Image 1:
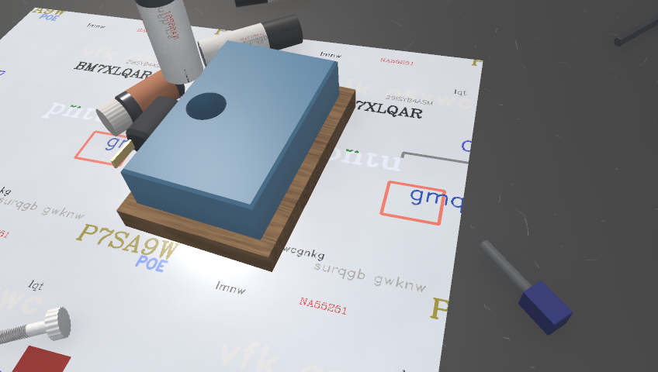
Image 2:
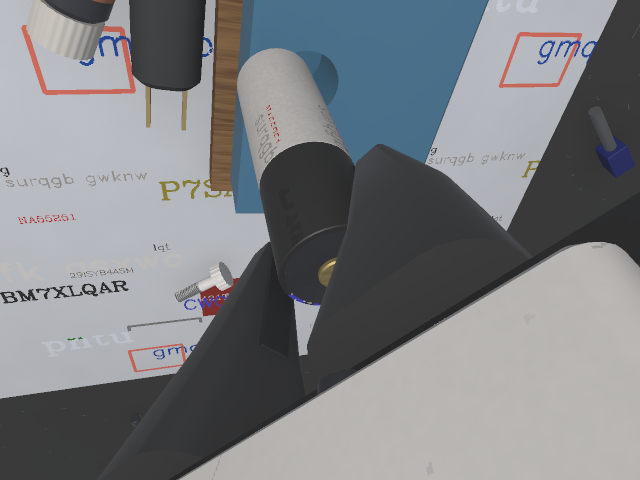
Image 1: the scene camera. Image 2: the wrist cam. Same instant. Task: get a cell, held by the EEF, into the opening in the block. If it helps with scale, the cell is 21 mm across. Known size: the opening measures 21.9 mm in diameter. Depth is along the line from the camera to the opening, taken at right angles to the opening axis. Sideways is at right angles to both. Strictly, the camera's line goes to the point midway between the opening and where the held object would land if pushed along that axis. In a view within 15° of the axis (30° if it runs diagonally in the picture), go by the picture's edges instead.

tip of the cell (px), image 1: [183, 71]
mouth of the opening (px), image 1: [206, 105]
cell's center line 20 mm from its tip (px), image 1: [172, 40]
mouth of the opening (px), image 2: [305, 85]
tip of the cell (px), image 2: [274, 85]
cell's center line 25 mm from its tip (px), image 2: [291, 133]
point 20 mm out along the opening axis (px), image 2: [318, 115]
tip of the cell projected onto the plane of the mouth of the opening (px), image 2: [266, 62]
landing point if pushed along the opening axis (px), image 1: [190, 94]
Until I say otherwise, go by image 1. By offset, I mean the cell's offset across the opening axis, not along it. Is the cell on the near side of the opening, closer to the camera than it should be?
No
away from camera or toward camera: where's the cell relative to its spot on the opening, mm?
away from camera, 13.1 mm
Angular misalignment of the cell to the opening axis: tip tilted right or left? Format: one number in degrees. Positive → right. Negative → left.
0
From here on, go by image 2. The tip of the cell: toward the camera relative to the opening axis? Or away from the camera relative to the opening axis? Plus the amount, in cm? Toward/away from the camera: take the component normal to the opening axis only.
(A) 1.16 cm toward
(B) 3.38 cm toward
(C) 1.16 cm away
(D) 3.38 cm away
A
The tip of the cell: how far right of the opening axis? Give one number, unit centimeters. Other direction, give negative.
-0.84
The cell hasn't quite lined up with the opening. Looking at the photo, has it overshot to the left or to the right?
It has overshot to the left.
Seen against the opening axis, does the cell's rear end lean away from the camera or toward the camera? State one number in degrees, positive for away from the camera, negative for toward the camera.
+1
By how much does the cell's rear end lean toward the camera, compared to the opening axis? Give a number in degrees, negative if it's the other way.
-1
